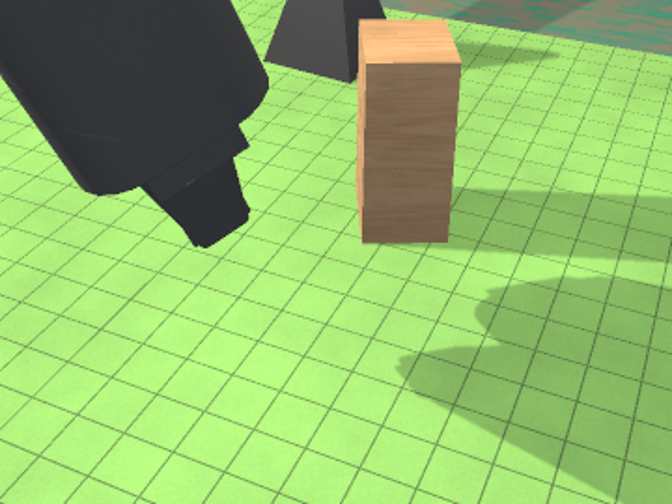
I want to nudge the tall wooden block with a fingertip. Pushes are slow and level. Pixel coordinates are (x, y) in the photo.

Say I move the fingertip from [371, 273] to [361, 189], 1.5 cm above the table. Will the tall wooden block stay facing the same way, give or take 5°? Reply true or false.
false
